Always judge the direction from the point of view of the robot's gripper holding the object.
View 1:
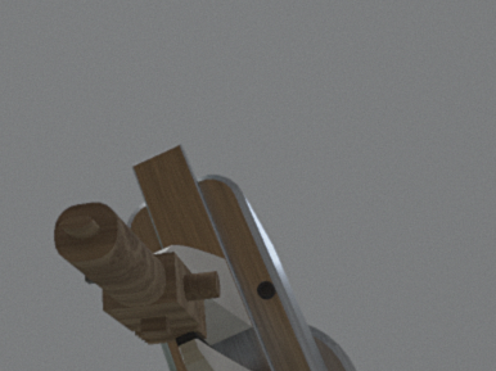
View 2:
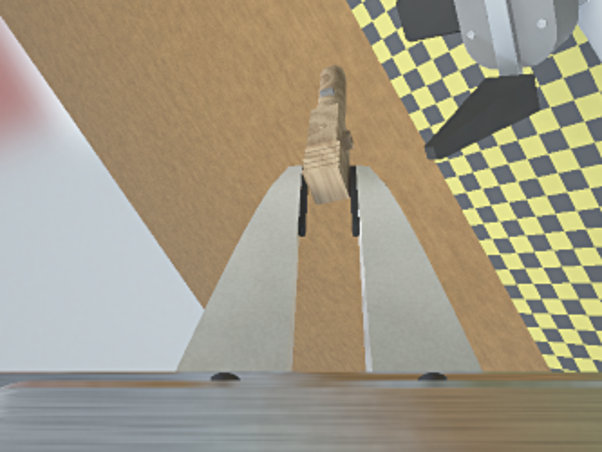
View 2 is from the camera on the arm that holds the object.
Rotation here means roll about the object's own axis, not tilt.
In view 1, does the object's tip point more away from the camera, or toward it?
Toward
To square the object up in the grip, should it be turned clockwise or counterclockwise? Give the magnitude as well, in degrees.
Clockwise, 16.9 degrees
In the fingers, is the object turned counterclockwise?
Yes
